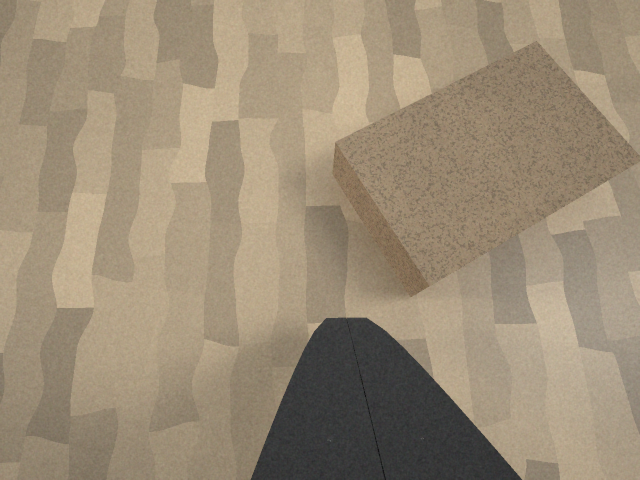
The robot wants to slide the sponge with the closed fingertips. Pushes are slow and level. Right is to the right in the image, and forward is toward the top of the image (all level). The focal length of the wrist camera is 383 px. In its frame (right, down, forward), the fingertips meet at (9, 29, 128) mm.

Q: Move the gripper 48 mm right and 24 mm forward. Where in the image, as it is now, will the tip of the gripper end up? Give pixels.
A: (479, 255)

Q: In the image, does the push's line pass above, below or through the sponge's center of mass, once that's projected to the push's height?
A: Below it

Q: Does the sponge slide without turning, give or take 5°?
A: No.

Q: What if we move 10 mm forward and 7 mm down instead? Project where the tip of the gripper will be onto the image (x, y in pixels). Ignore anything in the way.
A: (343, 297)

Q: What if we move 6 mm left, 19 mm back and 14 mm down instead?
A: (327, 383)

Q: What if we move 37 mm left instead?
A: (235, 325)

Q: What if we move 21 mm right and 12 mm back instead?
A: (409, 362)

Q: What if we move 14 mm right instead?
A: (389, 325)
